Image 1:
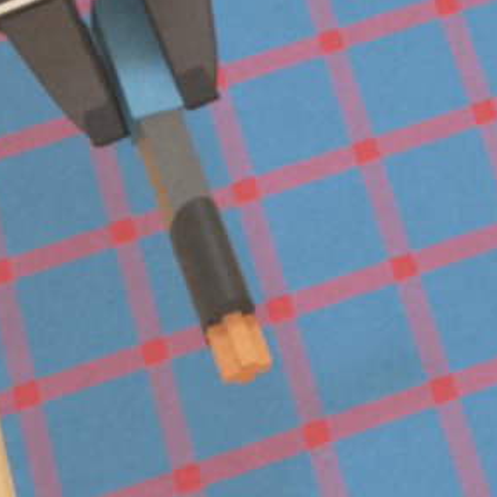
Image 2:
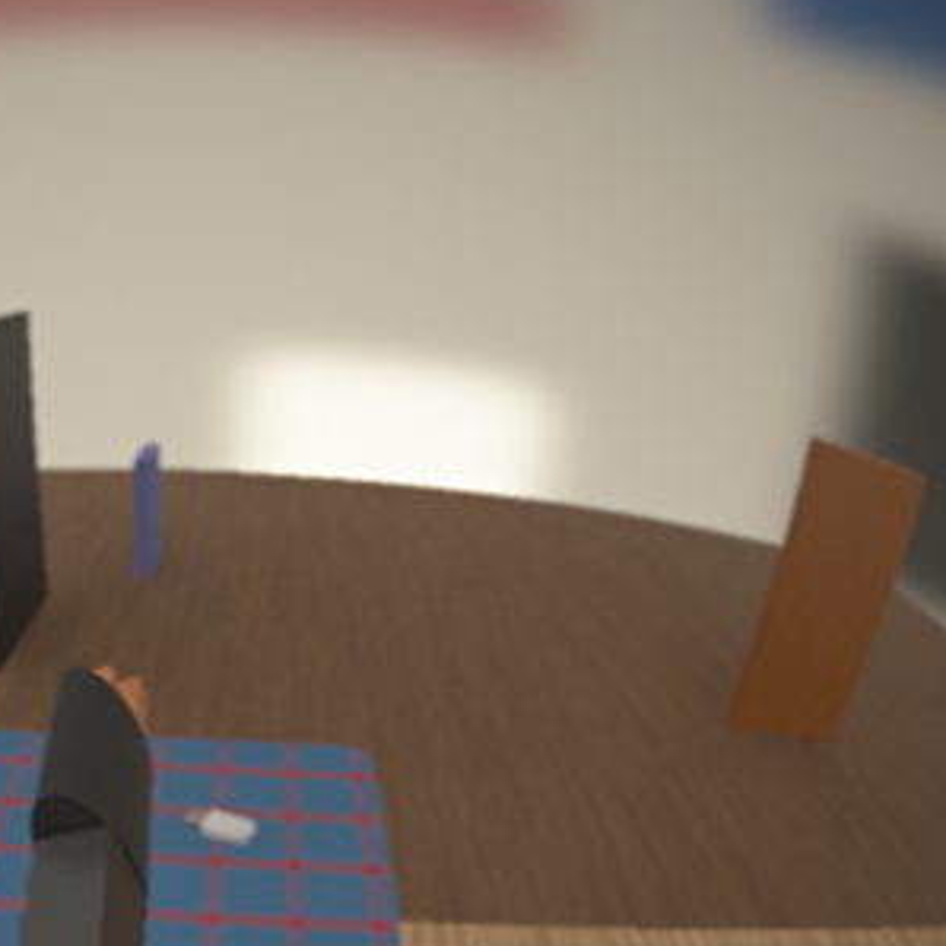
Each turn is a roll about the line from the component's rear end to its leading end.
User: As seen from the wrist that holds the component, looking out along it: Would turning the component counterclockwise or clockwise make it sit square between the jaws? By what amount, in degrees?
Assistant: 16° clockwise
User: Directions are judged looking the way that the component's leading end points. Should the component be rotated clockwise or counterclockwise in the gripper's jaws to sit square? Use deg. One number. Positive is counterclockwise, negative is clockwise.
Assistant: -16
